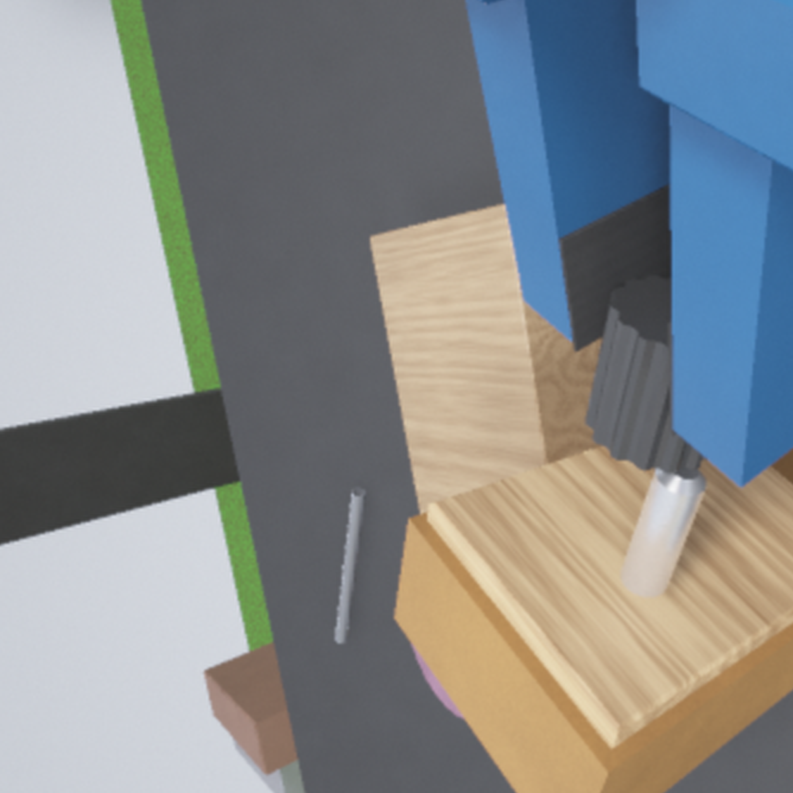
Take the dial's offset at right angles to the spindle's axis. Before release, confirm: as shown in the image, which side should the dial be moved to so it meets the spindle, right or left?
Right
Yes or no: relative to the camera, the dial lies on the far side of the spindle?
Yes
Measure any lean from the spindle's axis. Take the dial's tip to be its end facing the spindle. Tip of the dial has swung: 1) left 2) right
2
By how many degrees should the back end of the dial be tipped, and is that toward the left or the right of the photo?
2.2°, toward the right.
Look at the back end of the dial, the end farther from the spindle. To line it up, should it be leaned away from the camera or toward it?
Away
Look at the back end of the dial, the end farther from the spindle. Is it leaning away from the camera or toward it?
Toward it
